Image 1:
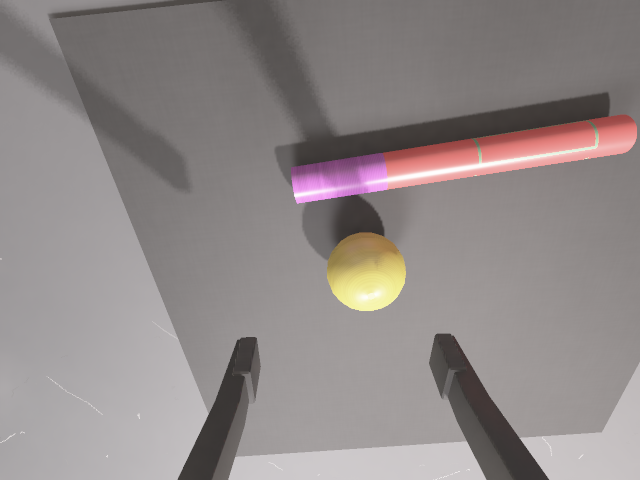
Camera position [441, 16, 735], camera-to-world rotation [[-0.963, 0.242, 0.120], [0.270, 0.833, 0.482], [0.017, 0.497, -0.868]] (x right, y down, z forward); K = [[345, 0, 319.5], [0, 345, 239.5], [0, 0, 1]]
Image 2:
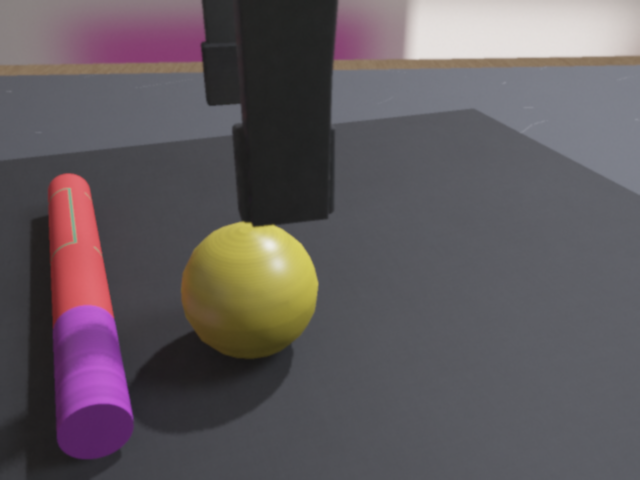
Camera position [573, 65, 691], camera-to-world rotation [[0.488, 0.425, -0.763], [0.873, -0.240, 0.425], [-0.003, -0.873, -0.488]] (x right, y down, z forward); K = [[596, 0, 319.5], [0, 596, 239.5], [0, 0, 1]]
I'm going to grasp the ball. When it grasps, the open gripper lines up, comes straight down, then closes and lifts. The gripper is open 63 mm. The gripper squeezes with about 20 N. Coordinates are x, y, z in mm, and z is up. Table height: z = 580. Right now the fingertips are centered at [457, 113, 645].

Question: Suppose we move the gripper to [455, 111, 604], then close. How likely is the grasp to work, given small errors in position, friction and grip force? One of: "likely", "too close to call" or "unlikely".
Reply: too close to call
